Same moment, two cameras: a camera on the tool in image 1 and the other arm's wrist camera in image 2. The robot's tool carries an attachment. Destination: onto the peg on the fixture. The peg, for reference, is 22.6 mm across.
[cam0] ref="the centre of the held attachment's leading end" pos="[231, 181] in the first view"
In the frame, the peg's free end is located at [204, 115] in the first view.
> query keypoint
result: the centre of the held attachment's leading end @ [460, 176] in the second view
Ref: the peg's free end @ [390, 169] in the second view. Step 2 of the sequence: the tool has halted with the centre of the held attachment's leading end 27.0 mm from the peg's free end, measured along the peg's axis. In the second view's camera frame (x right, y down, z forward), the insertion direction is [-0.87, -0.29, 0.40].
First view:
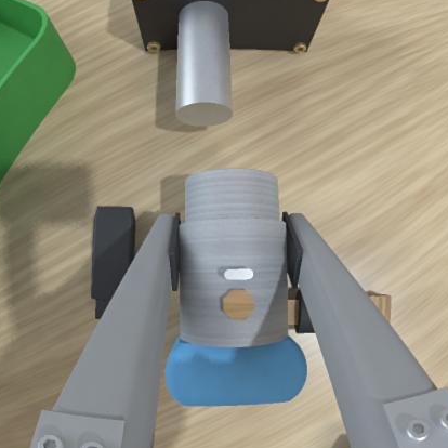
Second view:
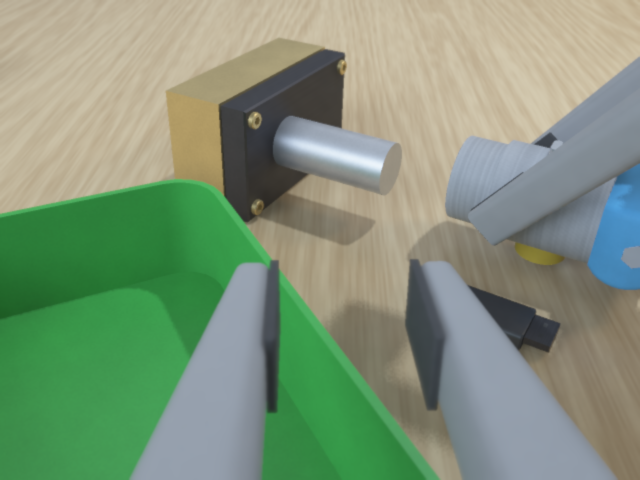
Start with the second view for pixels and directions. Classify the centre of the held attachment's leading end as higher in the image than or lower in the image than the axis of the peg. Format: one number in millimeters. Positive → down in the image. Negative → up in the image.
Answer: -5

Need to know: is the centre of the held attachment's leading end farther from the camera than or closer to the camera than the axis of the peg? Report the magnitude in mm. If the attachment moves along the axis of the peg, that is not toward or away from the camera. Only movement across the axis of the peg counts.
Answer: farther, 9 mm
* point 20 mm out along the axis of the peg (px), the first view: [204, 163]
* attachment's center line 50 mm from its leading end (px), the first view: [233, 317]
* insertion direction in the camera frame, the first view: [-0.02, -0.98, 0.19]
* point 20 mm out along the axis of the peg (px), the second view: [436, 181]
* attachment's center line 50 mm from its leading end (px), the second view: [586, 210]
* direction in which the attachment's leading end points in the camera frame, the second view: [-0.87, -0.29, 0.41]
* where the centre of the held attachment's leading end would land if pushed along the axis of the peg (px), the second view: [400, 160]
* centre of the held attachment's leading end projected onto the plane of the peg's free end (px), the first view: [229, 115]
